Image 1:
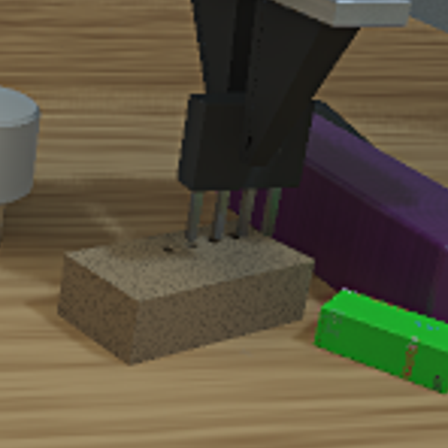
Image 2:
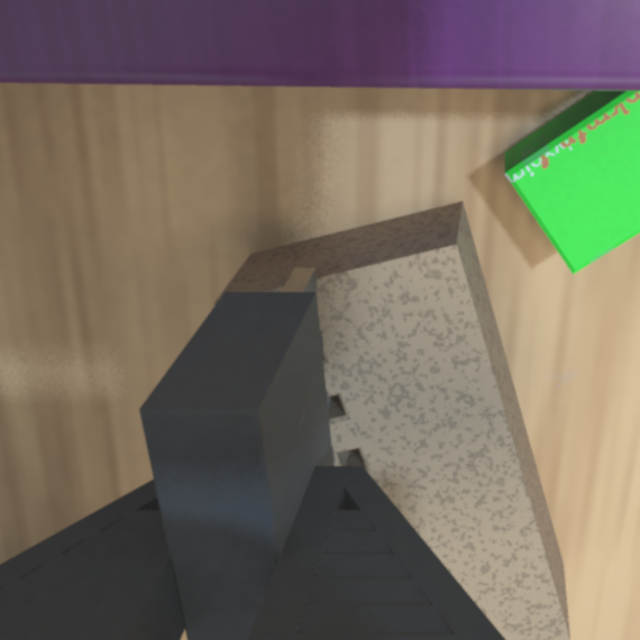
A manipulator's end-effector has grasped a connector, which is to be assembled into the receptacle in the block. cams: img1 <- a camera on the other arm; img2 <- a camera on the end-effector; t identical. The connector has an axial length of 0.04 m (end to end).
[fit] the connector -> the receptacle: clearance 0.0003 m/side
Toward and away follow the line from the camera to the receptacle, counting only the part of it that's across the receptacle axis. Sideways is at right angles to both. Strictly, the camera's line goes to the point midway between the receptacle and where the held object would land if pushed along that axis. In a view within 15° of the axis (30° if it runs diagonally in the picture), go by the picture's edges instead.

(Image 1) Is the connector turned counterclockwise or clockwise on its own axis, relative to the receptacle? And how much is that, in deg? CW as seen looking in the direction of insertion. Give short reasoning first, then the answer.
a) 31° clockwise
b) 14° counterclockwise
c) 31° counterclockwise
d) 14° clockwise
Across its tip, its midline runs from (186,239) to (270,234)
Matched to the receptacle, that would run from (193,243) to (262,229)
So it's rolled about 14° clockwise
Answer: d
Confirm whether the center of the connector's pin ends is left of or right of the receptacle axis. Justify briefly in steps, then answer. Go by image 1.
Tip at (228,236), receptacle at (202,242)
Gap along the axis ≈ 0.2 mm
Pushed straight in, it lands at (228,237)
Its miss has a component of 24.9 px right
Scale that way ≈ 3.74 px/mm
Offset = 24.9 / 3.74 = 6.7 mm
Answer: right
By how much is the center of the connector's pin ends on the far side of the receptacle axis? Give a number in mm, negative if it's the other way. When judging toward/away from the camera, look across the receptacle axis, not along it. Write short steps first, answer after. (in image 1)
Image 1: tip at (228,236), receptacle at (202,242)
Image 2: tip at (315,370), receptacle at (340,436)
Let g be the gap along the axis, d the offset away from image 1's camera, and s the offset to the right in image 1
s ≈ 6.7 mm
In image 1 it looks 2.8 mm out along the axis: 0.92 g + 0.38 d = 2.8
In image 2 it looks -5.2 mm across the axis (right is positive): -0.97 d + 0.24 s = -5.2
Solving: g = 0.1 mm, d = 7.0 mm
Answer: 7.0
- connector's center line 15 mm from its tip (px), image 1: (237,186)
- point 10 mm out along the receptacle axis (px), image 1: (208,208)
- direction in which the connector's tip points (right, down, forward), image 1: [-0.08, 0.94, 0.34]
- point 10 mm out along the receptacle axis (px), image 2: (327,479)
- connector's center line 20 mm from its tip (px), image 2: (280,456)
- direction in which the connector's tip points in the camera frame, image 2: [0.00, -0.46, 0.89]
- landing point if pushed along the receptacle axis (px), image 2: (316,369)
